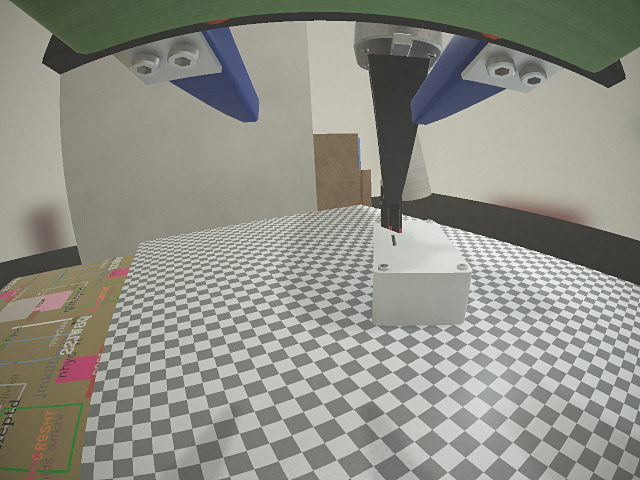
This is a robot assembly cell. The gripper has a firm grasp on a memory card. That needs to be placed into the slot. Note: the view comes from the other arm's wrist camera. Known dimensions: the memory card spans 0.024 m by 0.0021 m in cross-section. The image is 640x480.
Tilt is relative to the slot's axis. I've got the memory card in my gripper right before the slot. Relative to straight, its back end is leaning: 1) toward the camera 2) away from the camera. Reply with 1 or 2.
2
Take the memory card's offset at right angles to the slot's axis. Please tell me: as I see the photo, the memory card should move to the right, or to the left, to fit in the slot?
To the right
